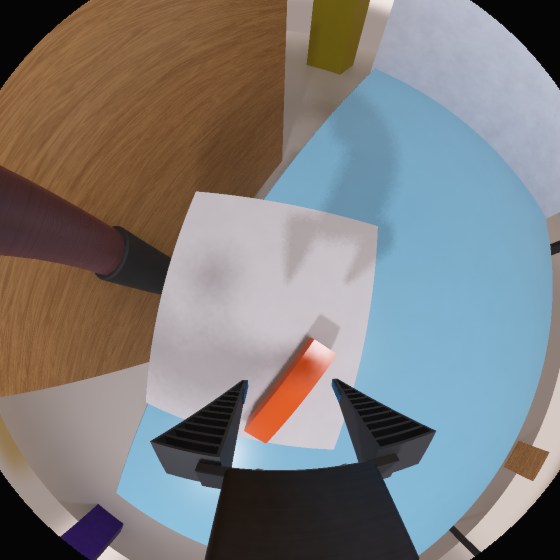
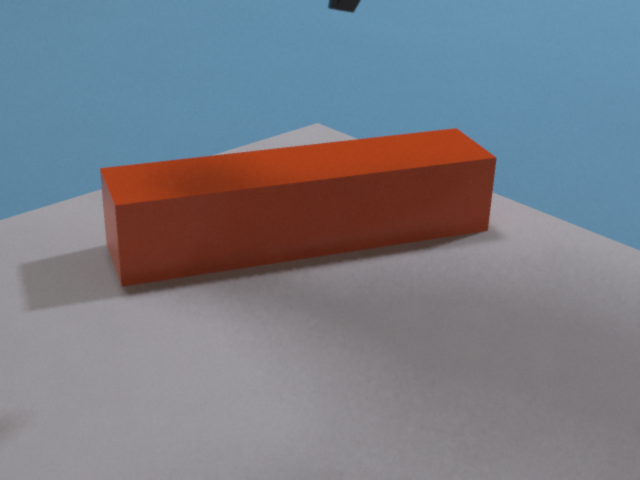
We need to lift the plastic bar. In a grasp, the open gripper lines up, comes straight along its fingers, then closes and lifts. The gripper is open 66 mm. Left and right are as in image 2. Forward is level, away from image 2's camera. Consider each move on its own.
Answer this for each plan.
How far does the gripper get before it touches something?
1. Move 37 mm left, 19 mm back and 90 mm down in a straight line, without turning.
All the way
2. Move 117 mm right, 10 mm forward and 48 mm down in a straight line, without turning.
All the way
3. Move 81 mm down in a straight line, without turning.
About 68 mm
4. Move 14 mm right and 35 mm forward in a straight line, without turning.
All the way
